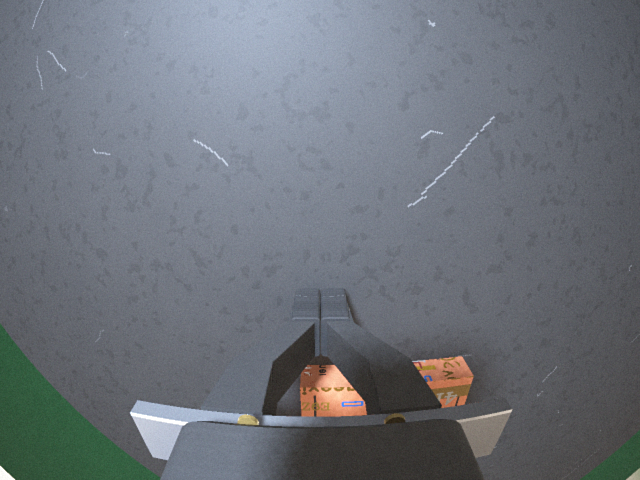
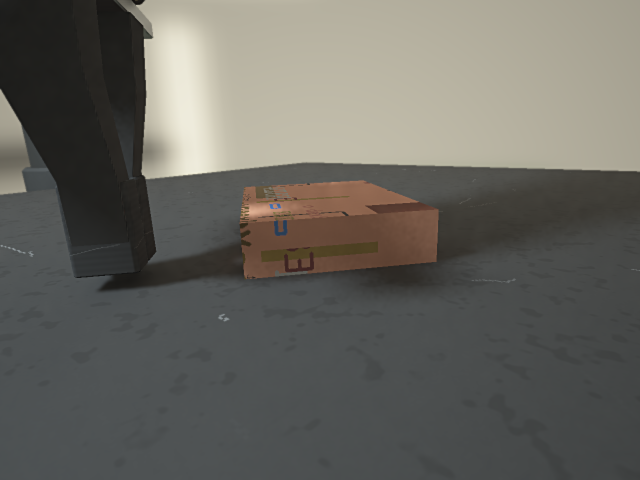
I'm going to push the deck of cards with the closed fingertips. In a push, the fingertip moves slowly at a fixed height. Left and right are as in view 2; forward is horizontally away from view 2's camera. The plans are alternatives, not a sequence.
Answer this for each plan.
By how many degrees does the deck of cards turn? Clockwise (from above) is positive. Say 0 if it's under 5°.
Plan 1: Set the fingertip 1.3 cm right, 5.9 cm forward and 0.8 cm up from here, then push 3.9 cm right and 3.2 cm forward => 34
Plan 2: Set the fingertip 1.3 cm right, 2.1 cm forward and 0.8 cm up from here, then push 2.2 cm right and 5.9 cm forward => 19
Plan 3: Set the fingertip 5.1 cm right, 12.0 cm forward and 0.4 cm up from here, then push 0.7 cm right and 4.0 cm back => 0
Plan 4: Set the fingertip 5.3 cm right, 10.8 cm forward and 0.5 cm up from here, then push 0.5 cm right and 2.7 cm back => 0
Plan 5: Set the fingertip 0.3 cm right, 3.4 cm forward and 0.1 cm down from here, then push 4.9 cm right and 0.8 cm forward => 0
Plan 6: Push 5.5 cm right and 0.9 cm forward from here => -20
